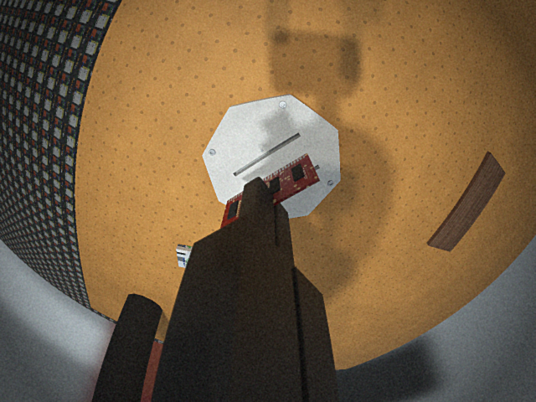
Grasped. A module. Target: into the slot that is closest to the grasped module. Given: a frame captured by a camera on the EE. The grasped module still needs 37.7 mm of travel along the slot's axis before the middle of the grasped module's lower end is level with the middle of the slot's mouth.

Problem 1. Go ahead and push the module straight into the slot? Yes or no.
Yes. It's lined up and straight, so slide it straight in.
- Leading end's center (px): (265, 178)
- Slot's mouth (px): (265, 155)
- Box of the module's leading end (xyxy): [228, 153, 306, 201]
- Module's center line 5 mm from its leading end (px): (265, 182)
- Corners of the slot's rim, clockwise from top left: (232, 173), (298, 132), (300, 136), (235, 176)
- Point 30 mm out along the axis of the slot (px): (265, 172)
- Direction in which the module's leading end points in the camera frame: [0.00, -0.55, 0.83]
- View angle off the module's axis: 28 degrees
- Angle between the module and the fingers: 0 degrees
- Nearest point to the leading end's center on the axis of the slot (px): (265, 178)
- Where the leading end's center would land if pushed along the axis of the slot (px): (265, 155)
